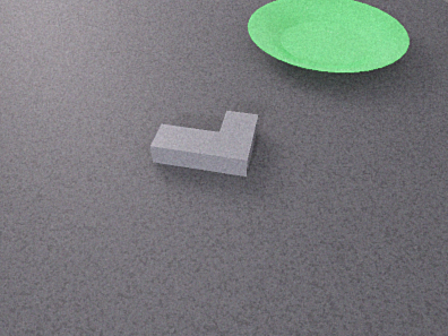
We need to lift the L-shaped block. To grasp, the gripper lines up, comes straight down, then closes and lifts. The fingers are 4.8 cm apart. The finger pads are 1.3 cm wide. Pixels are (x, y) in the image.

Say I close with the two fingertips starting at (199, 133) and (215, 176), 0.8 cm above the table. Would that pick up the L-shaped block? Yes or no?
Yes
